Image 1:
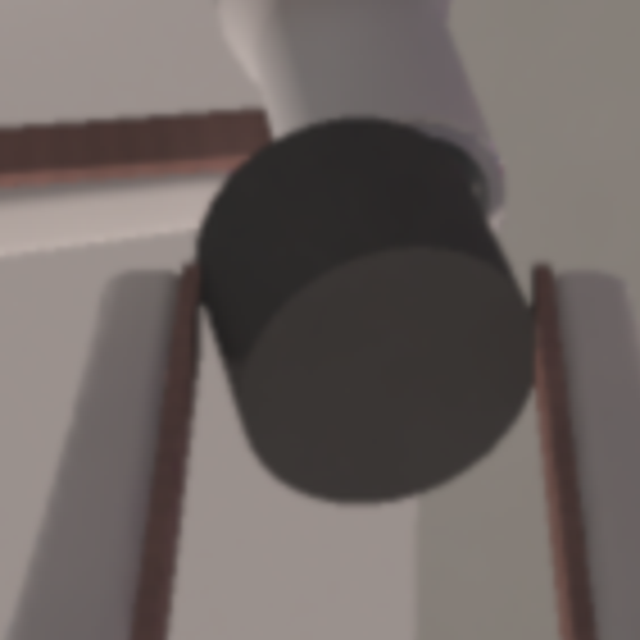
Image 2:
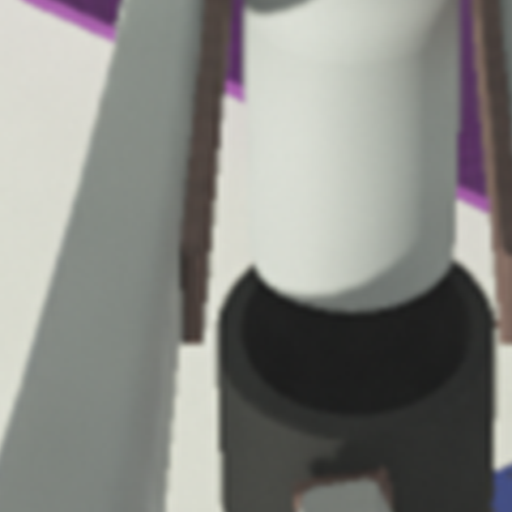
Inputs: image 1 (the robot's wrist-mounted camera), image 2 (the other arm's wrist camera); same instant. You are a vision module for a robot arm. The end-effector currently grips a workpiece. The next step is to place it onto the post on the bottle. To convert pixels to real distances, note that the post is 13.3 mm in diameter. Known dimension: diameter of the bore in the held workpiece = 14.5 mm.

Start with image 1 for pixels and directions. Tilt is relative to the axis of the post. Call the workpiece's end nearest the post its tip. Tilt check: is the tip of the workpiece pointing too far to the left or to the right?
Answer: left
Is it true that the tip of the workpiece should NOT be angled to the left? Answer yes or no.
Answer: yes
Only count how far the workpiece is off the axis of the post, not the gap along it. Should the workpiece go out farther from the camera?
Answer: Yes
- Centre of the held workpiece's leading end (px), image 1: (335, 238)
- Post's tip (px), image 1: (404, 208)
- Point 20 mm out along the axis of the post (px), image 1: (474, 421)
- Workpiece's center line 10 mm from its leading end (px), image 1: (376, 340)
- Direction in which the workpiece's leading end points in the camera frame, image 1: [-0.26, -0.38, 0.89]
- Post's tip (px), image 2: (352, 242)
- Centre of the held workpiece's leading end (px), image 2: (356, 325)
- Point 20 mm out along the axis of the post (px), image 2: (352, 490)
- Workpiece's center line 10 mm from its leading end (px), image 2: (356, 445)
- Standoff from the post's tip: 2.4 mm
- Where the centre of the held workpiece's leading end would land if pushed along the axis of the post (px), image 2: (356, 294)
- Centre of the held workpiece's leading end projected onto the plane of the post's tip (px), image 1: (328, 214)
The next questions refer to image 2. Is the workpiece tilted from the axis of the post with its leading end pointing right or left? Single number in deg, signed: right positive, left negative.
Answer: 0
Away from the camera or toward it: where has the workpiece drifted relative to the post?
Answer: Toward it
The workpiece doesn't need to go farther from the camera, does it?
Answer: Yes, it does.
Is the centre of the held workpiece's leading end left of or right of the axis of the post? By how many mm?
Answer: Right, 0.2 mm
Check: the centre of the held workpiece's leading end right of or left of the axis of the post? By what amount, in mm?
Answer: Right, 0.2 mm
